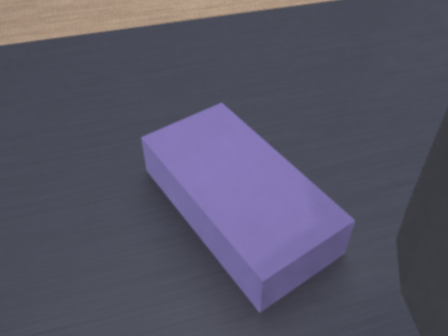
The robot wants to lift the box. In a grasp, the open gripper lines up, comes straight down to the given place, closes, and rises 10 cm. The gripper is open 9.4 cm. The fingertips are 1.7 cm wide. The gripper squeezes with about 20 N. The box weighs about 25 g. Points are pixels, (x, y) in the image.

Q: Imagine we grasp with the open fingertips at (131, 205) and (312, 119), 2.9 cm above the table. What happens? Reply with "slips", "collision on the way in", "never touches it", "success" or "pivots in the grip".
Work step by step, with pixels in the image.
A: Way in: clear.
Between the pads: nothing. They close 0.6 cm short of it.
Answer: never touches it
